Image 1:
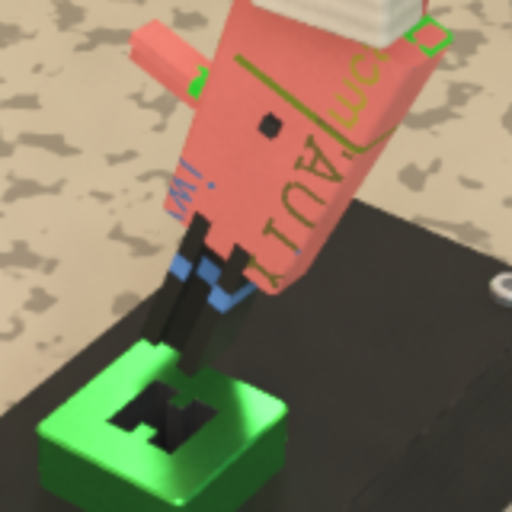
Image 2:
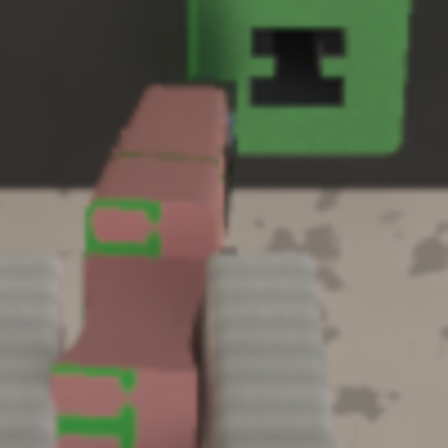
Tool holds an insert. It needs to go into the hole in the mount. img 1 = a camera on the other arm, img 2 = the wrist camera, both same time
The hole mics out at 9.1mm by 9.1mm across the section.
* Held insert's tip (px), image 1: (184, 342)
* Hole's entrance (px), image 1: (162, 416)
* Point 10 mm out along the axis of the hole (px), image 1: (162, 347)
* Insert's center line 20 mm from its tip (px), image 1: (242, 222)
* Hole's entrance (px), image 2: (297, 67)
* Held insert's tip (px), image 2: (196, 117)
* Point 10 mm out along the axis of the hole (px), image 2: (306, 129)
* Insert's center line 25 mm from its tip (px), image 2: (177, 207)
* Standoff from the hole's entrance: 2.0 mm
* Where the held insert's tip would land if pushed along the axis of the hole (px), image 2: (195, 105)
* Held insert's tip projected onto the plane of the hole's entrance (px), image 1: (184, 356)
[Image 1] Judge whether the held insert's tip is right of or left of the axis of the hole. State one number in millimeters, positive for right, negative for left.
+2.4
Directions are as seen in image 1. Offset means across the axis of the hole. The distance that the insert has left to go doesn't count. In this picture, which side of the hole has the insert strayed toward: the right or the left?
It has strayed toward the right.
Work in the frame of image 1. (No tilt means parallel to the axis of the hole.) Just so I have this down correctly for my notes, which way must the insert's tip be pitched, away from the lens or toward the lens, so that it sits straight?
Toward
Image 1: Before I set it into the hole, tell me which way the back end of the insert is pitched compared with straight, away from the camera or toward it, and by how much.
Toward the camera by 7.0°
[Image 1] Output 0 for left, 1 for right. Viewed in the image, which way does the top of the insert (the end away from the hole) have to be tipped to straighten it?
0
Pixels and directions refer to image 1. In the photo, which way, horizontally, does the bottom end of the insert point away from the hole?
Left
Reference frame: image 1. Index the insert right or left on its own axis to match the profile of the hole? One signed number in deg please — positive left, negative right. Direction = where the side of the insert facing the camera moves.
0.0
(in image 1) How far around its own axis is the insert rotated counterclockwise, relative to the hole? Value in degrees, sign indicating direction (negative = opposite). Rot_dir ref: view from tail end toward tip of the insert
0.0
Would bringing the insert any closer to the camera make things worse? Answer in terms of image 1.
No
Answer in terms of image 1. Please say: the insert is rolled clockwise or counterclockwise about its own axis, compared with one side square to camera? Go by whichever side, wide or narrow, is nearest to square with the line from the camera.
Clockwise
